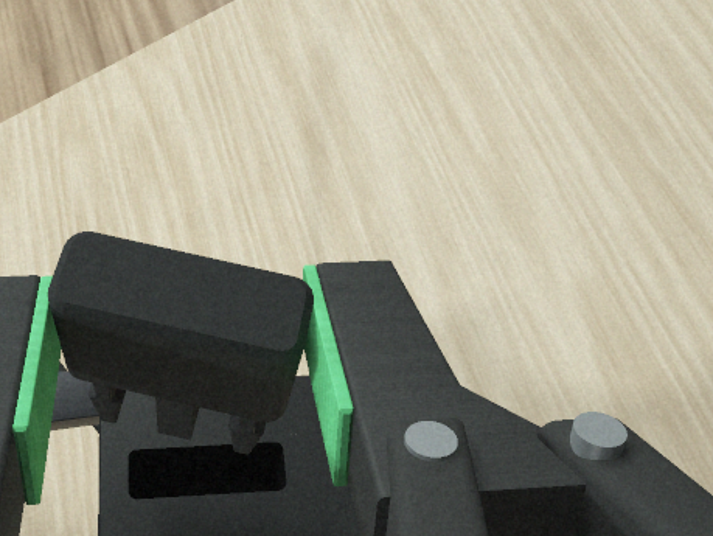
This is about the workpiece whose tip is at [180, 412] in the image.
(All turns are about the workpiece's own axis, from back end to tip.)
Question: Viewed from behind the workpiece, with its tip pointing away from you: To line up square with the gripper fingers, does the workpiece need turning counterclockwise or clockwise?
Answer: Counterclockwise

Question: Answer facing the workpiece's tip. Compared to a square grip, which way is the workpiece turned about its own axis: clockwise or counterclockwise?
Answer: Counterclockwise

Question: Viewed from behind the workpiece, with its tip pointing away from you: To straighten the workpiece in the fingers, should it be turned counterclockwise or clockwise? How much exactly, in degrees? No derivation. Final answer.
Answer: Counterclockwise, 16°

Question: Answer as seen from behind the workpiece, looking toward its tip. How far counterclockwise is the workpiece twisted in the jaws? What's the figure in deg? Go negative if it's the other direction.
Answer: -16
